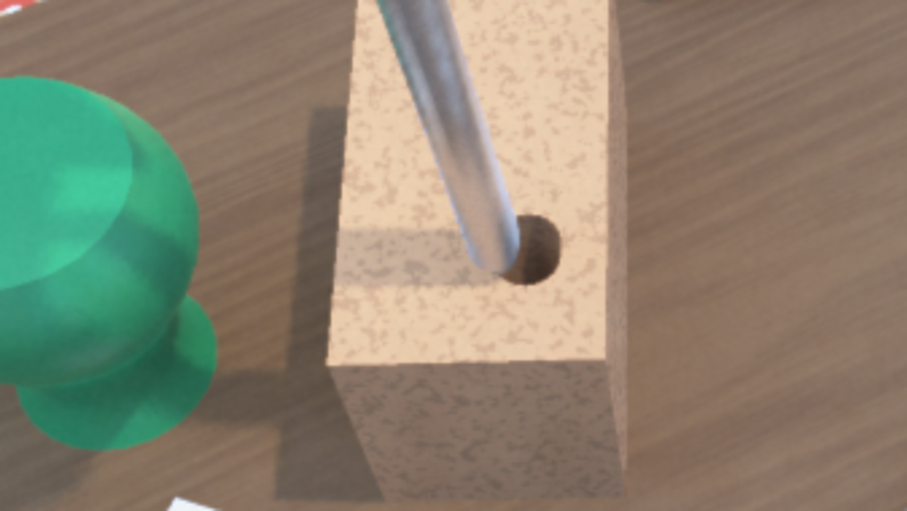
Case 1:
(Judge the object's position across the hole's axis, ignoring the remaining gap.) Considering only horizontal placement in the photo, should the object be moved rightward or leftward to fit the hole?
It should be moved rightward.
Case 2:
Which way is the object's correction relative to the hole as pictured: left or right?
Right
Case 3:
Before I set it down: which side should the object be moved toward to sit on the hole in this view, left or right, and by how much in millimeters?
Right, 4 millimeters
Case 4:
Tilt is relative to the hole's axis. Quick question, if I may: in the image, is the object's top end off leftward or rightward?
It is off 3° leftward.
